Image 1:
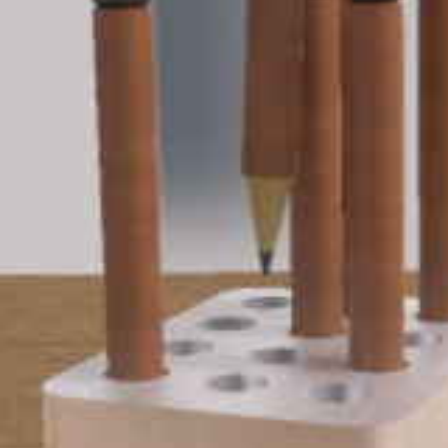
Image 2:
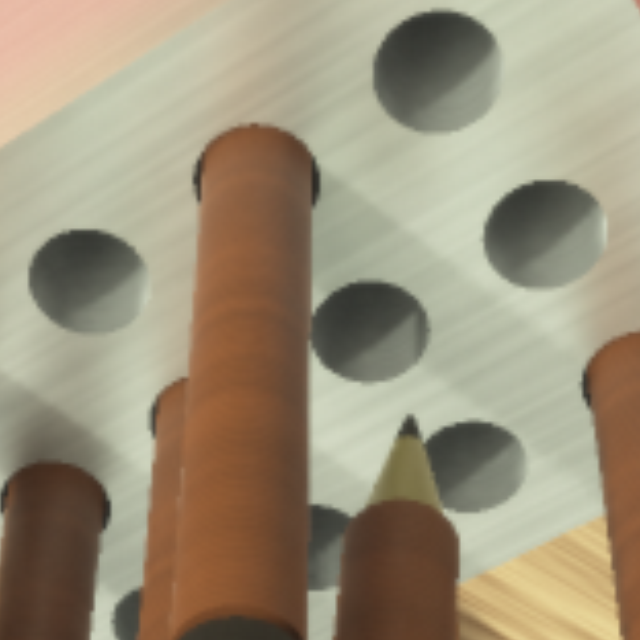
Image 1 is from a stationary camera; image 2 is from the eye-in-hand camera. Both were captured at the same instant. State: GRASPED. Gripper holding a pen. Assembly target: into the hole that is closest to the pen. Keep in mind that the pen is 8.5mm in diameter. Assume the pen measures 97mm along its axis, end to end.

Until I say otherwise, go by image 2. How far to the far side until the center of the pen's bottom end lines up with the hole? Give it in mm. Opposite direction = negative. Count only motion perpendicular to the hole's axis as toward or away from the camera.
1.2
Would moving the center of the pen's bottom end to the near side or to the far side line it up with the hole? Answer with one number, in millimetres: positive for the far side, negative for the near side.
1.2
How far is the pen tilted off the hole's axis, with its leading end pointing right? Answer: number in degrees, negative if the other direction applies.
4
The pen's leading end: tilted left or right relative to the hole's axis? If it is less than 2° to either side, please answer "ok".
Right
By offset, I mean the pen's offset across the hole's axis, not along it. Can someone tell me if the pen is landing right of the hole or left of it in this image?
It's landing right of it.
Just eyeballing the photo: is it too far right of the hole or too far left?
It's too far right.
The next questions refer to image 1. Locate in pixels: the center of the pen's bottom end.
(265, 275)
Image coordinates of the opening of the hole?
(278, 355)
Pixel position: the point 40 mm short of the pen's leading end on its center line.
(274, 8)
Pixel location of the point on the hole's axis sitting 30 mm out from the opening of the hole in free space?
(274, 163)
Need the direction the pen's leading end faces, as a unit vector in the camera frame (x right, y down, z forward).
[-0.04, 0.98, 0.19]
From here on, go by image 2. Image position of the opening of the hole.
(369, 332)
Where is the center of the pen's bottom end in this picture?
(410, 419)
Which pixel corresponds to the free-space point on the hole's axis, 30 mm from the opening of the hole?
(374, 572)
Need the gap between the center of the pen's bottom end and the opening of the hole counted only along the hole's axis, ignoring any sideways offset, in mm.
13.4 mm
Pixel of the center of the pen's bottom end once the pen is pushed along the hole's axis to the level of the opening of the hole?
(406, 318)
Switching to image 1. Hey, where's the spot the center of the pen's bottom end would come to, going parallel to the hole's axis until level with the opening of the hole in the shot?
(267, 360)
